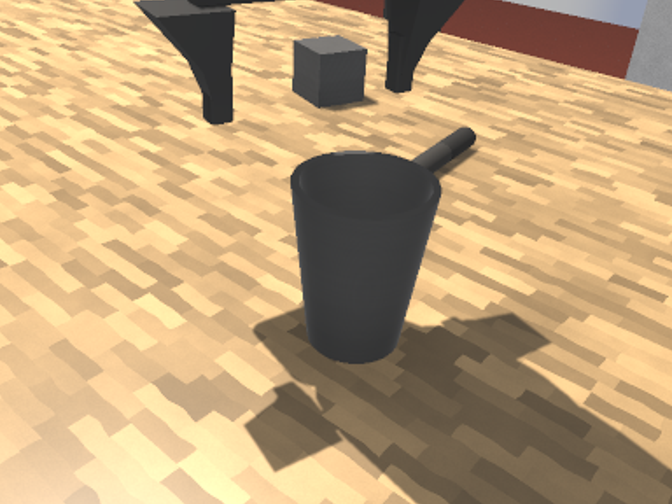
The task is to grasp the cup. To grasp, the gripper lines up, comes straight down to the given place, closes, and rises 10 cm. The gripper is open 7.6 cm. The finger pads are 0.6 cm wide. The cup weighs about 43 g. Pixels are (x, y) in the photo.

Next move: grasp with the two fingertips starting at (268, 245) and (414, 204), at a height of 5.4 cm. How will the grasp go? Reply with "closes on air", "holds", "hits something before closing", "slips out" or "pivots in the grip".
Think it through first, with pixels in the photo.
Way in: clear.
The fingers overlap it by 2.5 cm from their tips.
Width at the pads: 5.8 cm
Once gripped, the pads press on it about 10° from head-on.
Weight: about 43 g
Center of mass: (358, 265), 1.0 cm horizontally from the middle of where it's gripped
The pads can hold that.
Answer: holds
